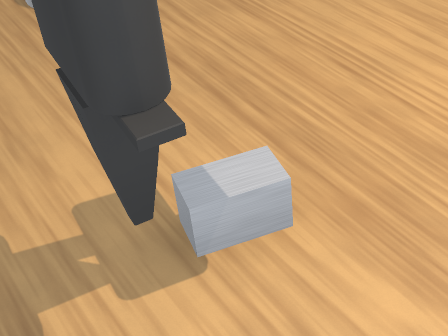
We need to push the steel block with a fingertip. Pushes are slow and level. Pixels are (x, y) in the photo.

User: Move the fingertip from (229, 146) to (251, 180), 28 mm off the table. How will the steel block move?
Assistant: It slides, and turns clockwise by about 30° (seen from above).
